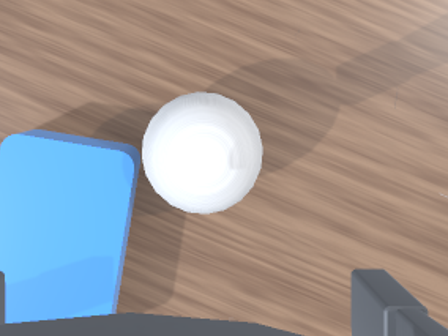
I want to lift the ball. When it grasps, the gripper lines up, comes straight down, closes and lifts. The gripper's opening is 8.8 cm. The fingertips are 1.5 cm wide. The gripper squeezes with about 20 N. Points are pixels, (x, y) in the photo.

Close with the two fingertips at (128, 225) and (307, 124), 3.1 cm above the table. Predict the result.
It's held firmly, and lifts cleanly.
